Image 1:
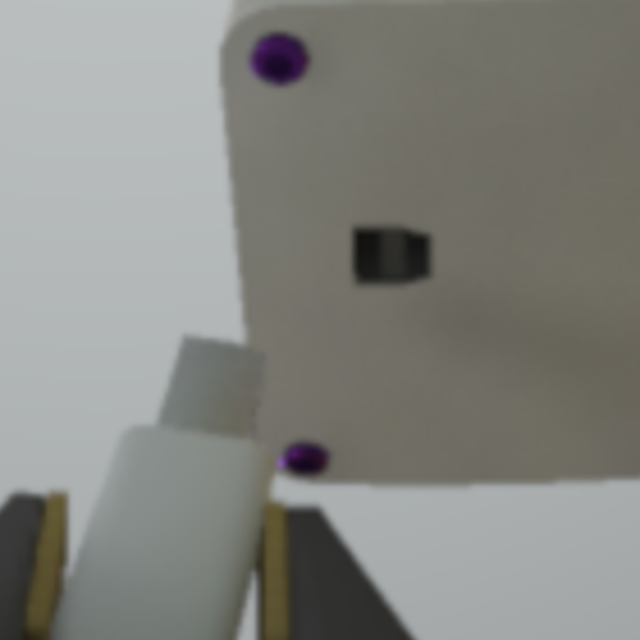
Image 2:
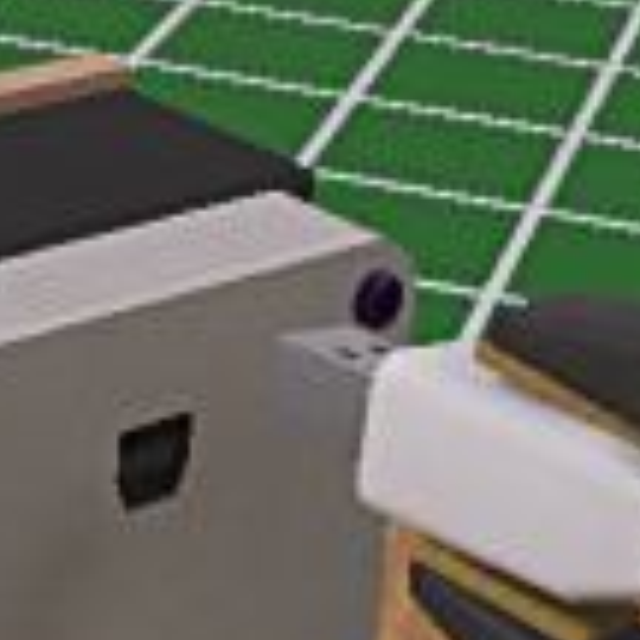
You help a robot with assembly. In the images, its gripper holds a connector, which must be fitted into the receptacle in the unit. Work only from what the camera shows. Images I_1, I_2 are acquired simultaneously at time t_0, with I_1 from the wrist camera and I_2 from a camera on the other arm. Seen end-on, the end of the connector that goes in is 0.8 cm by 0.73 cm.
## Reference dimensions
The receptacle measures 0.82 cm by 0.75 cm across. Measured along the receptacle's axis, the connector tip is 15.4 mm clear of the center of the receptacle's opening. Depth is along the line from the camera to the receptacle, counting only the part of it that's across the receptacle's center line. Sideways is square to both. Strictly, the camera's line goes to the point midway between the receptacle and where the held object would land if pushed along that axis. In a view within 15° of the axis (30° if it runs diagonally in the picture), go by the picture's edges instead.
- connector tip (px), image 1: (224, 367)
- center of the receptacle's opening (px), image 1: (392, 257)
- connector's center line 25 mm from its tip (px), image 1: (159, 593)
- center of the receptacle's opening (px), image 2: (153, 462)
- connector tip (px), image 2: (304, 374)
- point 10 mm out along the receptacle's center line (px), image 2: (236, 507)
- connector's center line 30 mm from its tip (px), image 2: (590, 500)
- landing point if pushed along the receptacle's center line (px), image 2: (172, 308)
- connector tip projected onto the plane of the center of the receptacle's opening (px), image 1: (248, 251)

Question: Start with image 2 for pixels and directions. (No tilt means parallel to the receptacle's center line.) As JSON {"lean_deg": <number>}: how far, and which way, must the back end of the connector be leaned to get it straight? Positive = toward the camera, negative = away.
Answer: {"lean_deg": -2}

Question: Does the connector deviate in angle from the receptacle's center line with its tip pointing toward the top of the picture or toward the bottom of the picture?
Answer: down

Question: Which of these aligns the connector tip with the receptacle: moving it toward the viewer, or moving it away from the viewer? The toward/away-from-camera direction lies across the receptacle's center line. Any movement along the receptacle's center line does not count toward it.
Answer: away

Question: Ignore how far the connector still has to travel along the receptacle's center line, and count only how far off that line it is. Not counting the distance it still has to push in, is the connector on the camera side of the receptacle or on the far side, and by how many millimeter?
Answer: On the camera side, 7 mm.
